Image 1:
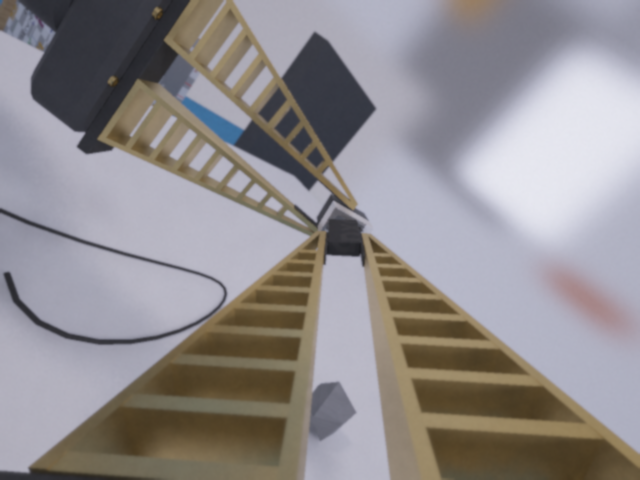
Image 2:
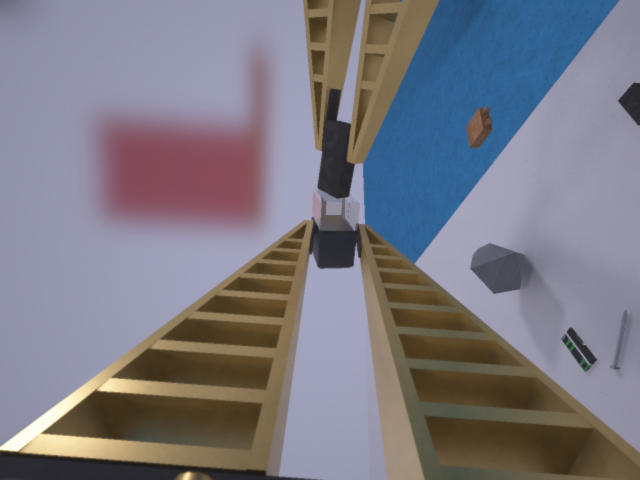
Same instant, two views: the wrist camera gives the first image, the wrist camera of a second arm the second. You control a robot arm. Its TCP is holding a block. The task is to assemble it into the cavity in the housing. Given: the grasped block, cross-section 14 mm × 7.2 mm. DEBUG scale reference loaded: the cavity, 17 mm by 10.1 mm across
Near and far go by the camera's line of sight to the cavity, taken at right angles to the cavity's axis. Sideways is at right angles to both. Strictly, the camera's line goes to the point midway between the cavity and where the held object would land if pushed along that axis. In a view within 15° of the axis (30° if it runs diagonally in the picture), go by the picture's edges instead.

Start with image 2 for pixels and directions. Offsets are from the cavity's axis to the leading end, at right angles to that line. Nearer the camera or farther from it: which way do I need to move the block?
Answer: Farther from it.
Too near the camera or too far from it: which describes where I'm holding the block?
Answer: Too near the camera.
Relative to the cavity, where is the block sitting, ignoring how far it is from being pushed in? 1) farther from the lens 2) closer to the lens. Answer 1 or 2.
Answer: 2
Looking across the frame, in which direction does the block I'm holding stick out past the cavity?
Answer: To the left.
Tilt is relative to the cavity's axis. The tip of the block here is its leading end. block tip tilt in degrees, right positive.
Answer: -4.8
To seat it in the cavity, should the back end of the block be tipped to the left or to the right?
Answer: left
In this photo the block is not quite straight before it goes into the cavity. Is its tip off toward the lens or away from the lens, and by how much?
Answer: Away from the lens, 3.3°
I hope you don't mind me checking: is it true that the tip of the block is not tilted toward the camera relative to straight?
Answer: Yes
